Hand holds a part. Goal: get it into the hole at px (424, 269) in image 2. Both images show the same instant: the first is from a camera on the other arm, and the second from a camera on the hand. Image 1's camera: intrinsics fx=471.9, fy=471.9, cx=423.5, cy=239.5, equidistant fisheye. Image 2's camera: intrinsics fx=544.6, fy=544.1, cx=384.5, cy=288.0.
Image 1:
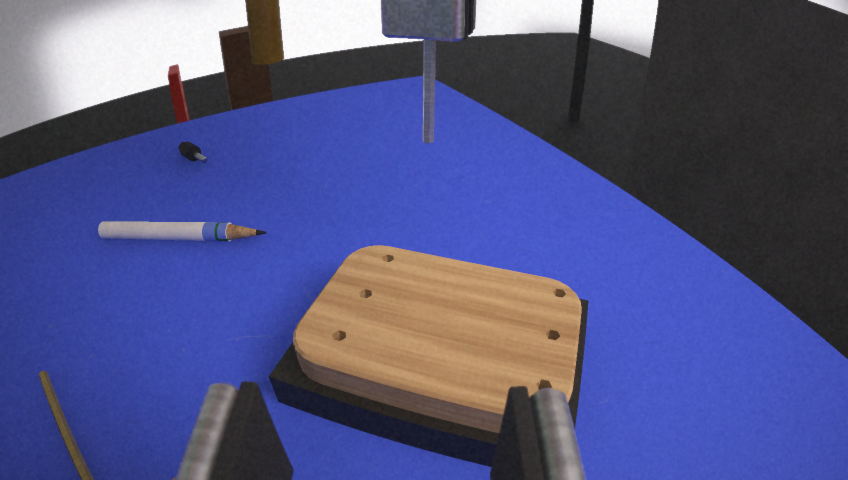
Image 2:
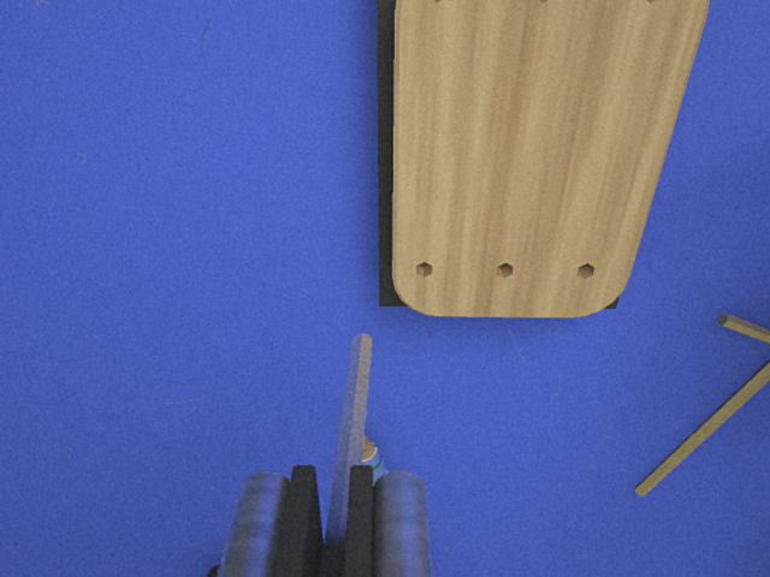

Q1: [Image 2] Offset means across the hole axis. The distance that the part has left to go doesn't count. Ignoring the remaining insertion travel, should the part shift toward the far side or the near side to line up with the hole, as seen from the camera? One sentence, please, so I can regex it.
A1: It should shift toward the far side.
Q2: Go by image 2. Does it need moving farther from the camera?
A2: Yes.
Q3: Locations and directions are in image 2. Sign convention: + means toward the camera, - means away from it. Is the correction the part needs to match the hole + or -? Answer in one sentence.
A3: The correction is -.
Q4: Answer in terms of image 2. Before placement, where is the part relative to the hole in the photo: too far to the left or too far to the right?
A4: It's too far to the left.
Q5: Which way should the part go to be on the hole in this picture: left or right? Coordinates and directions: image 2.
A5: right
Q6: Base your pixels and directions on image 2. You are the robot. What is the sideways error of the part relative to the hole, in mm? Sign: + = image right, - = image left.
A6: -12.3 mm
